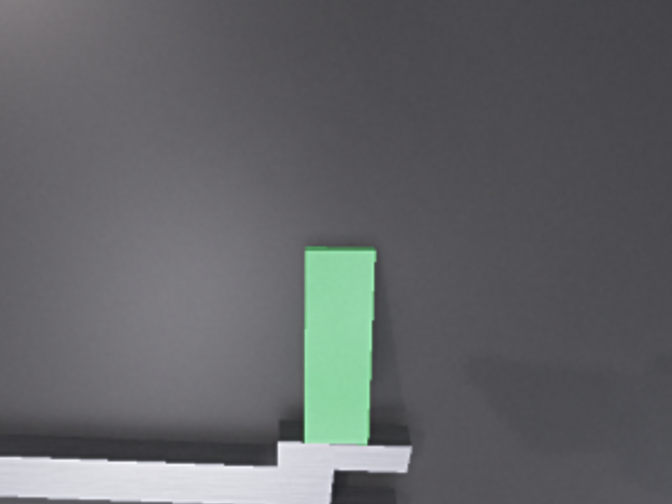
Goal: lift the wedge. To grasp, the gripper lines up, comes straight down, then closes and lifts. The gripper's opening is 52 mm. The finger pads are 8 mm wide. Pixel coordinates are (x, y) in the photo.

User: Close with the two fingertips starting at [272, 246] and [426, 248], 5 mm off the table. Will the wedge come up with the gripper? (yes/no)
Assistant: no
